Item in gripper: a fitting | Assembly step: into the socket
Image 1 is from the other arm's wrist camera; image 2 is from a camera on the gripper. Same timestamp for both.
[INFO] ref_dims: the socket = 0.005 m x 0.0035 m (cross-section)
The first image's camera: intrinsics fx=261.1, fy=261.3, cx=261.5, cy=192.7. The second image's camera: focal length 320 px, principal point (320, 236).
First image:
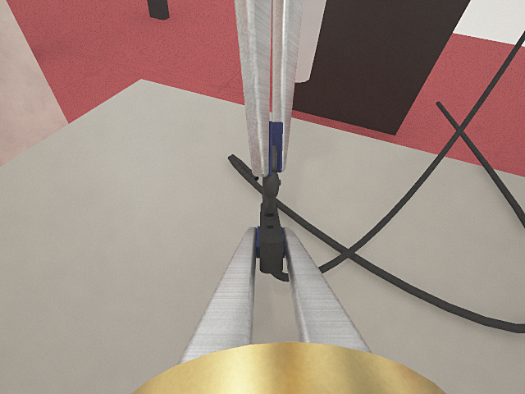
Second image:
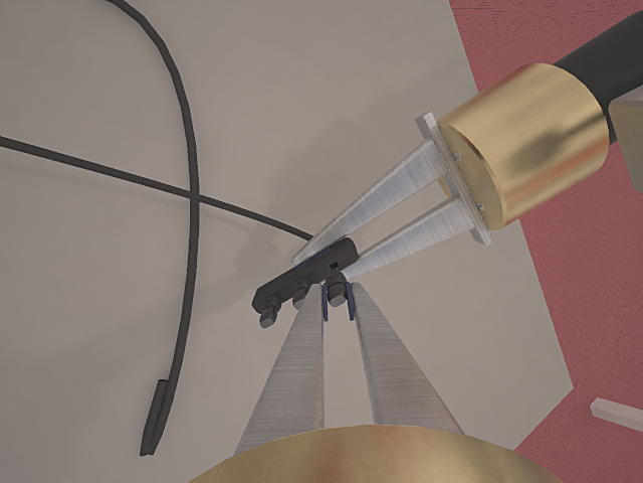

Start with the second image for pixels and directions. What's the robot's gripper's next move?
It's lined up and straight, so guide it straight in.
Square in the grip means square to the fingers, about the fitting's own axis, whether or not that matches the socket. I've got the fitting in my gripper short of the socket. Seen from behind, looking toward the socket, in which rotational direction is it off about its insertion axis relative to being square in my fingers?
Counter-clockwise
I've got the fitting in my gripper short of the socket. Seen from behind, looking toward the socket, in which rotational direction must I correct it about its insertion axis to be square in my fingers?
Clockwise
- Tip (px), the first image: (270, 212)
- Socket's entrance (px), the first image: (270, 226)
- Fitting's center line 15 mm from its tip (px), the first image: (270, 184)
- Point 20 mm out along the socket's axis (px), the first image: (270, 190)
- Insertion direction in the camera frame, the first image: [0.00, 0.98, 0.22]
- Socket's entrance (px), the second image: (334, 265)
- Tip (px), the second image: (334, 271)
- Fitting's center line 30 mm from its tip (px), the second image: (337, 295)
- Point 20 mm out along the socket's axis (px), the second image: (335, 279)
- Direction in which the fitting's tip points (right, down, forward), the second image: [0.00, -0.31, 0.95]
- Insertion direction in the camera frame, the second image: [0.00, -0.30, 0.95]
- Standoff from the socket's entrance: 8.2 mm
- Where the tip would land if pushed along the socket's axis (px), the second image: (334, 265)
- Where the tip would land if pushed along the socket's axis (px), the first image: (270, 226)
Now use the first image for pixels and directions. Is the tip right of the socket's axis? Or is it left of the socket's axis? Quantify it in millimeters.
Right, 0.1 mm
